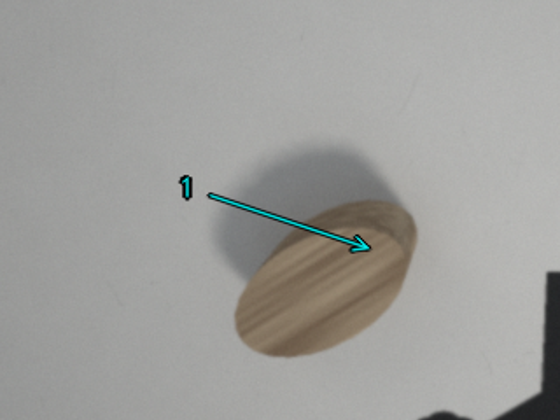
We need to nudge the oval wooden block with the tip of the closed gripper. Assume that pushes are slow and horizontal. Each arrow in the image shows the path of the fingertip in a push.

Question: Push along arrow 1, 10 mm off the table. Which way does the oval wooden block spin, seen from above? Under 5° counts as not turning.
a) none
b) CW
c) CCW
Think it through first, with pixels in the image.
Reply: The push goes from (210, 195) to (367, 247).
In the image, it goes mostly right.
The center of mass is at (329, 277). Projected to the push's height, it's at (331, 273).
The push's line passes above the center of mass.
Pushing right, above the center of mass, turns it clockwise.
Answer: b
